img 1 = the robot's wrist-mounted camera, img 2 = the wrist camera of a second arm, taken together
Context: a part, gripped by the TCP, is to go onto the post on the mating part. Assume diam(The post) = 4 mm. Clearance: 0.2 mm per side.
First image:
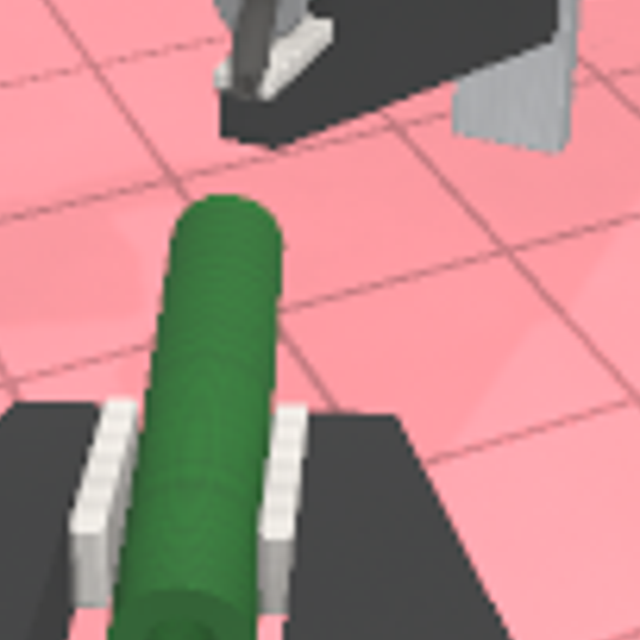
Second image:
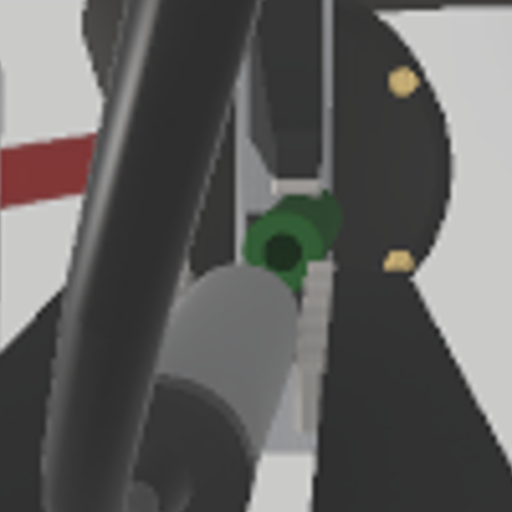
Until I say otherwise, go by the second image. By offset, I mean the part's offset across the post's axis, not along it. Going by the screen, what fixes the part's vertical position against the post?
Bring it higher
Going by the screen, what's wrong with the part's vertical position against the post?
It's low
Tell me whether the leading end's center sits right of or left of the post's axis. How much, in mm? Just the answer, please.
0.5 mm left
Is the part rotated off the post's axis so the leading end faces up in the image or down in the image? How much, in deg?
1.7 deg up
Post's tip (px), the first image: [244, 83]
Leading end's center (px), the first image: [227, 242]
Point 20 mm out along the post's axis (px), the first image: [226, 182]
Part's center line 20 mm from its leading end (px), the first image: [212, 377]
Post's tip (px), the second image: [262, 285]
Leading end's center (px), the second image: [282, 252]
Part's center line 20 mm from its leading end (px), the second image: [295, 236]
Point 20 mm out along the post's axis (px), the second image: [279, 256]
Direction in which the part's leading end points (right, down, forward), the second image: [0.00, 0.13, -0.99]
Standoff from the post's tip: 31.3 mm
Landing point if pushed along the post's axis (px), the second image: [257, 296]
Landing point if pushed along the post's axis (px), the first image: [256, 79]
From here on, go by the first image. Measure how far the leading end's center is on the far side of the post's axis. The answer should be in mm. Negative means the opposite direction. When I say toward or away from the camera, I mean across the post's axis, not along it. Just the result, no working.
-0.6
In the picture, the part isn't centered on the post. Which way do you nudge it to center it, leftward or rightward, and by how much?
Leftward, 1.0 mm
